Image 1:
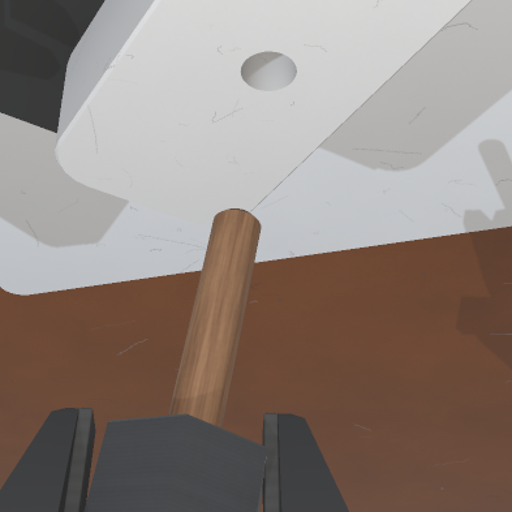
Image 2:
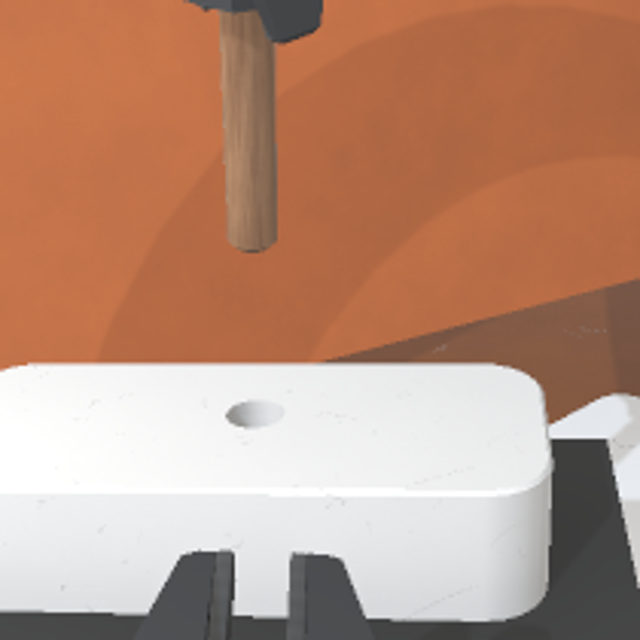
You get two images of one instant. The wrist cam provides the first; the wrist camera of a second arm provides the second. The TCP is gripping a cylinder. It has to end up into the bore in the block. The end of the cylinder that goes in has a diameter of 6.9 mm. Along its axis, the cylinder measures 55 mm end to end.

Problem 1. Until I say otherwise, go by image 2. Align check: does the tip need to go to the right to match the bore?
No

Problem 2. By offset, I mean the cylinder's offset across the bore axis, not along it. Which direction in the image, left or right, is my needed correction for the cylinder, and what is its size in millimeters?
Left, 1.5 mm

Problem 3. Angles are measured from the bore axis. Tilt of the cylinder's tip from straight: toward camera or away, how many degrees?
Away, 9°

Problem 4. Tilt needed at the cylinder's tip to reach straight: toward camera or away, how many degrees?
Toward, 9°

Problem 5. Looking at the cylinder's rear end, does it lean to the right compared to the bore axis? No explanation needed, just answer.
Yes

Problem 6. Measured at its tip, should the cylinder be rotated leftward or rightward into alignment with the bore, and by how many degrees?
Rightward, 2°

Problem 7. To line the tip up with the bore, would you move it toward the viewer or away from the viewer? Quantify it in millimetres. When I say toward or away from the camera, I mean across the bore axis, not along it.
Away, 4.1 mm

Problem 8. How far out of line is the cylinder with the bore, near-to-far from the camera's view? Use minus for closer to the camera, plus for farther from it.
-4.1 mm

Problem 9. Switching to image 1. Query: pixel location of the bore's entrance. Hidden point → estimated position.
(268, 71)

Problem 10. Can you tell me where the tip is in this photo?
(238, 218)

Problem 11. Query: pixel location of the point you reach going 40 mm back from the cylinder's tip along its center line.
(182, 480)

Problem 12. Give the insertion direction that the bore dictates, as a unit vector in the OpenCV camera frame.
[0.03, -0.85, 0.53]

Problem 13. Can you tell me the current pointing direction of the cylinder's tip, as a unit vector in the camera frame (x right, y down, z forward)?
[0.18, -0.82, 0.54]

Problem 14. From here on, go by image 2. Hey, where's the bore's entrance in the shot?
(255, 413)

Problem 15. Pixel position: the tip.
(253, 244)

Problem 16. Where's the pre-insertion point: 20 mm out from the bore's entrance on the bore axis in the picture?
(246, 291)

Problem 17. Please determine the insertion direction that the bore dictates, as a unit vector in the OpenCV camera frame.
[0.05, 0.89, 0.45]

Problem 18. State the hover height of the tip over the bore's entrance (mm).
28.5 mm

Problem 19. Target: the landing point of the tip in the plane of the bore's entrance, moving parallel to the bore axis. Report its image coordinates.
(266, 425)

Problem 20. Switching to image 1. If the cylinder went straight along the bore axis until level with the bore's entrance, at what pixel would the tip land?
(241, 71)
